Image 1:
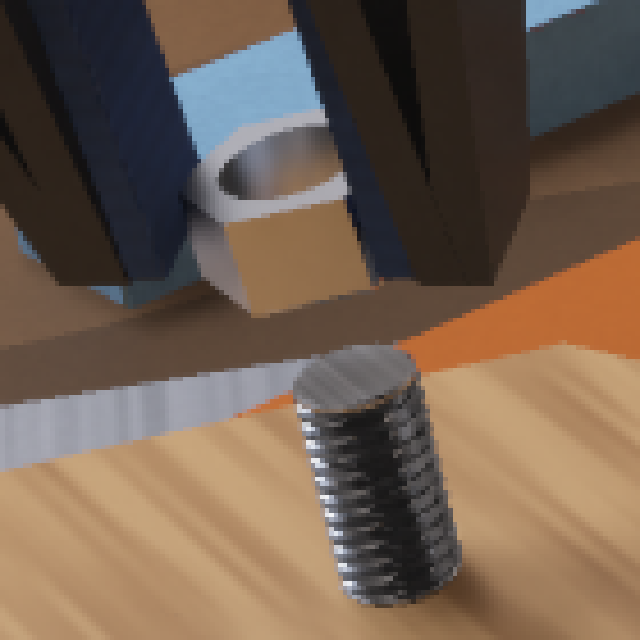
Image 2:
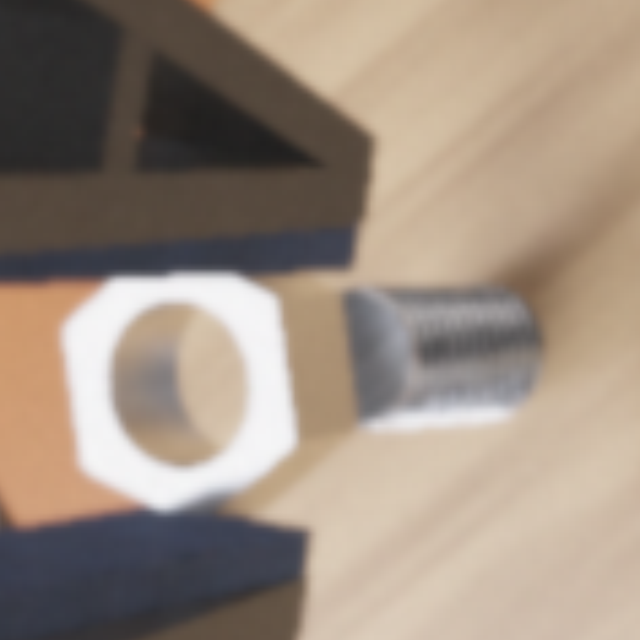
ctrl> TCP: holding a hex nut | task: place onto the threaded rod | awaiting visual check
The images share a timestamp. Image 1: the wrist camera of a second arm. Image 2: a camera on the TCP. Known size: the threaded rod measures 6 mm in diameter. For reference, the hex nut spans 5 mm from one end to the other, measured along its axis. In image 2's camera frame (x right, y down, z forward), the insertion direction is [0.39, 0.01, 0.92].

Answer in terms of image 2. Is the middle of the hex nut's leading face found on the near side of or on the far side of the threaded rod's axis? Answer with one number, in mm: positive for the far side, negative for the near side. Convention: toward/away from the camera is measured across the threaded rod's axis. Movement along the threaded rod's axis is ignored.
1.2

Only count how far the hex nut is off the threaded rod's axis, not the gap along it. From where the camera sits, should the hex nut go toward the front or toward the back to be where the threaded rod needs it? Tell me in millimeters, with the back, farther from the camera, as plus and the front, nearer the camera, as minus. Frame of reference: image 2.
-1.2 mm

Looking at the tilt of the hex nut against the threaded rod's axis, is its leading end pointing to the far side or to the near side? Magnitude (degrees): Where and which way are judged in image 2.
Far side, 0.4°

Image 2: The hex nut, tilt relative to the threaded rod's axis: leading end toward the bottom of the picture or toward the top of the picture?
Up

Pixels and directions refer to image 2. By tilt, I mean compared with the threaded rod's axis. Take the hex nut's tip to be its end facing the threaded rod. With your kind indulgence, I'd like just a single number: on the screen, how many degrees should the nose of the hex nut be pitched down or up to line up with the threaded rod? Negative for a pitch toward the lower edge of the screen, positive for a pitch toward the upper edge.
-3.8°

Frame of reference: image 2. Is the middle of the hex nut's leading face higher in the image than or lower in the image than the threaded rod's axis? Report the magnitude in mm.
Lower, 0.4 mm
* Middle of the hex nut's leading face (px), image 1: (321, 256)
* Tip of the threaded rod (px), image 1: (353, 374)
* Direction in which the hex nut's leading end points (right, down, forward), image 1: [0.21, 0.88, 0.43]
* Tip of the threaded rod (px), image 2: (353, 357)
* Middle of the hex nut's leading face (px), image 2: (250, 372)
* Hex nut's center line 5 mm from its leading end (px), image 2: (179, 384)
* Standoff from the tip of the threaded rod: 5.7 mm
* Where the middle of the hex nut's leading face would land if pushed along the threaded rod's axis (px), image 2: (327, 368)
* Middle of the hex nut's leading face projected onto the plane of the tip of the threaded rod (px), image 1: (347, 362)
